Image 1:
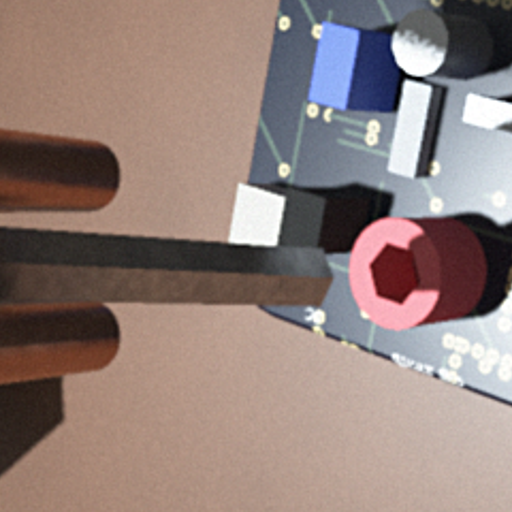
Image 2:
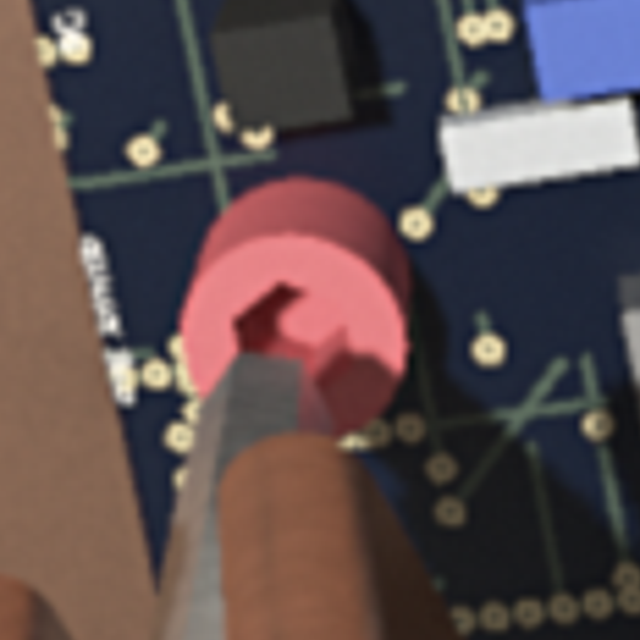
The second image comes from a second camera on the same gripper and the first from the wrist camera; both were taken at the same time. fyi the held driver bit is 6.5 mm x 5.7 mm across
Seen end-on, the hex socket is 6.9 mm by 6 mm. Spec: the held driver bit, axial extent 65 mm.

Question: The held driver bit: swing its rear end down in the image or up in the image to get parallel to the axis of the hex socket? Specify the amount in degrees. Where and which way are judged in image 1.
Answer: Down, 5.4°
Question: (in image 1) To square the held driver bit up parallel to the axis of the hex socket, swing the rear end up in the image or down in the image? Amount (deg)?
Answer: Down, 5.4°
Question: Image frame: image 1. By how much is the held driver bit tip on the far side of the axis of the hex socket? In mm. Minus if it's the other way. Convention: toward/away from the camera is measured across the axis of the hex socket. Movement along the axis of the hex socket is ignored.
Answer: 1.4
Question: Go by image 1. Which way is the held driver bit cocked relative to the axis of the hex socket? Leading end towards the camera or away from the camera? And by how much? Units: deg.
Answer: Towards, 3.8°
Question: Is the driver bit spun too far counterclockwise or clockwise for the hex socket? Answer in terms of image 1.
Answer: Counterclockwise
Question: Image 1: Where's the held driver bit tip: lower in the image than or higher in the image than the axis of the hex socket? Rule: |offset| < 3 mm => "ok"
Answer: ok
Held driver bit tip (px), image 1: (312, 277)
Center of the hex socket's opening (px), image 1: (394, 273)
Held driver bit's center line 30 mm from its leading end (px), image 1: (50, 266)
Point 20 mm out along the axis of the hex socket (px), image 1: (266, 285)
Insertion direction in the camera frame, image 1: [0.49, -0.04, 0.87]
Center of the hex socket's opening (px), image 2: (292, 342)
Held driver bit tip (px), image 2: (265, 411)
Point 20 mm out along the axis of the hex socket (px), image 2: (258, 516)
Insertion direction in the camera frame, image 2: [0.14, -0.13, 0.98]
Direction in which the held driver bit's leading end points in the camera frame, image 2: [0.09, -0.03, 1.00]
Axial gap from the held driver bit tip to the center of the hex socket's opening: 11.8 mm
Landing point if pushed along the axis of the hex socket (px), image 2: (285, 317)
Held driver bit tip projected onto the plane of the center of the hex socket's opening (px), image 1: (383, 271)
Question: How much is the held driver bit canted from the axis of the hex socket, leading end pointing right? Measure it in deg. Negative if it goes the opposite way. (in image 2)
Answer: -1.5
